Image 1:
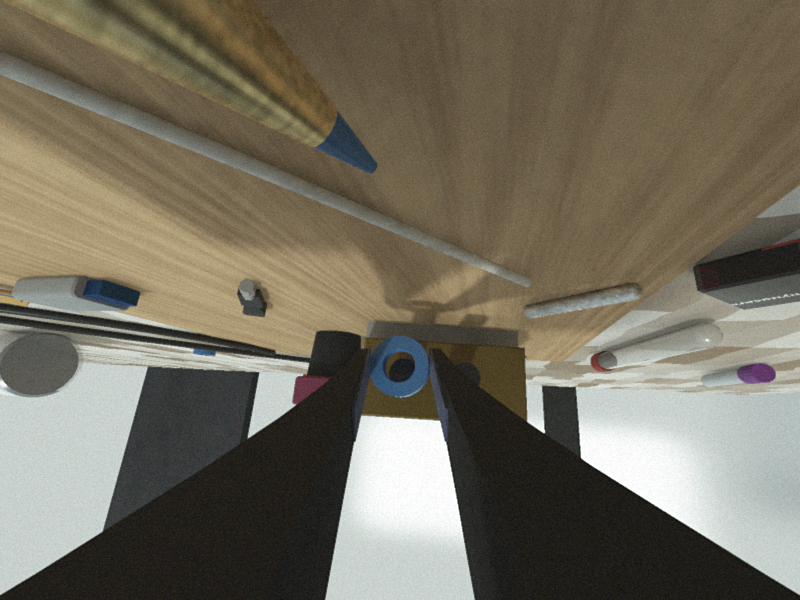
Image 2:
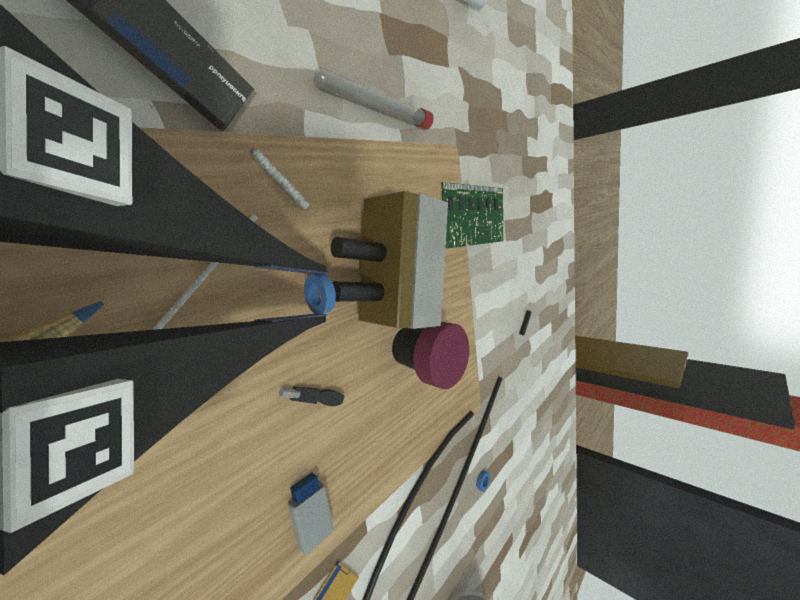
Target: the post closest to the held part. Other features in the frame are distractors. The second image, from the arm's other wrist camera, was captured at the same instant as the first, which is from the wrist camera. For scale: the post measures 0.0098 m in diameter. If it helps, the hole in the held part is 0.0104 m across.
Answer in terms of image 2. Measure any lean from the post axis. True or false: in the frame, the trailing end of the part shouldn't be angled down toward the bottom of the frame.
True

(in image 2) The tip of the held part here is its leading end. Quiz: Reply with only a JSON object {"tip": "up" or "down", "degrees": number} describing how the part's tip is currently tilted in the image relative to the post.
{"tip": "up", "degrees": 10}

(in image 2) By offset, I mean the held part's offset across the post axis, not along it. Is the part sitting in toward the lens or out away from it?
out

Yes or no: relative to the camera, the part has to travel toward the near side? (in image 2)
Yes

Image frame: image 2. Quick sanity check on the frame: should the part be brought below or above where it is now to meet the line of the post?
Above

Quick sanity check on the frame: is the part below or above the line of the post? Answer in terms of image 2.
Below

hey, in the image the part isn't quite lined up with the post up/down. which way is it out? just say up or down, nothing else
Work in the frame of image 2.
down
